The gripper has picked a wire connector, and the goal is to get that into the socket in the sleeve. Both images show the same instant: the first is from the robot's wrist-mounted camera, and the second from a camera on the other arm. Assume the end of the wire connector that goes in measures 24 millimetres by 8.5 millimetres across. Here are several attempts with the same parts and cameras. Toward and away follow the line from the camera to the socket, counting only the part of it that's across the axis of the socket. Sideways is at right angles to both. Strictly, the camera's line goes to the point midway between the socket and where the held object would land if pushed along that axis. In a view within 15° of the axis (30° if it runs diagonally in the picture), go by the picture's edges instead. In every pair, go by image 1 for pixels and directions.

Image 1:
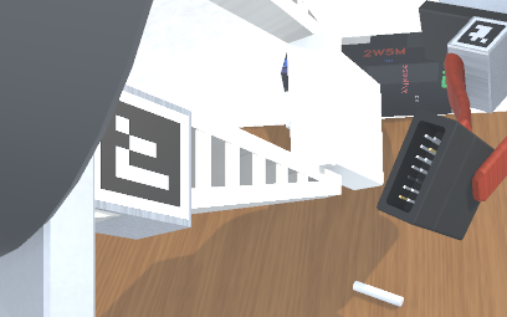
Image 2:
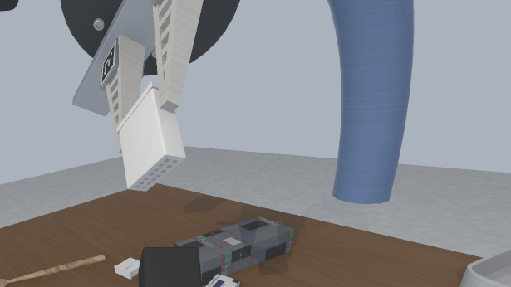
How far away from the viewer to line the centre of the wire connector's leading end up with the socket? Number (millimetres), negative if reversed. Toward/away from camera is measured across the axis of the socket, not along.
+2
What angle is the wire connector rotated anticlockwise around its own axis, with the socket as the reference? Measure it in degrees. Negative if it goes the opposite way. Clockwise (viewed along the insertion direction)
+28.2
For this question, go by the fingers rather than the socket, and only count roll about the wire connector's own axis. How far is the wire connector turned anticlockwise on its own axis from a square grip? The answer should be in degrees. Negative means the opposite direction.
+0.3
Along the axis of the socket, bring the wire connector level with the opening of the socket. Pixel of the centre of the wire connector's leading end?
x=420, y=166
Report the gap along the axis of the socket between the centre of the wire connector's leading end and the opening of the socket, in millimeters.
29

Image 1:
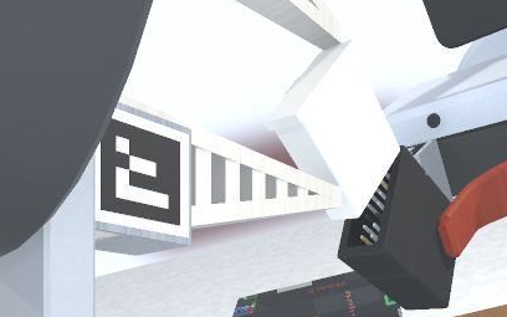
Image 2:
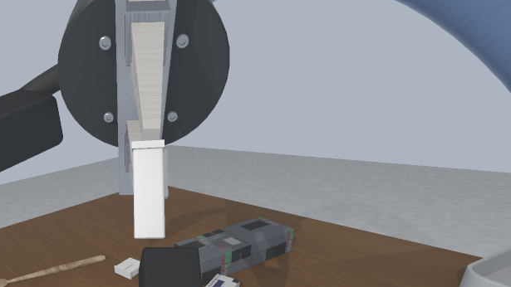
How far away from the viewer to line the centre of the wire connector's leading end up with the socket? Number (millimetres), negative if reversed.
+3
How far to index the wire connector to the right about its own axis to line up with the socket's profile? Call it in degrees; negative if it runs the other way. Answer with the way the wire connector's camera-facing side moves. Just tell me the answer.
+5.3
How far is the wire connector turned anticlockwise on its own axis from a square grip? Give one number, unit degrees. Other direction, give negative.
-5.8
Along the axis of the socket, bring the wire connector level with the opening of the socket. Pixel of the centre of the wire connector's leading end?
x=382, y=200
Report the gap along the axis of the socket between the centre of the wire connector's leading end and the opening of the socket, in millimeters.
7
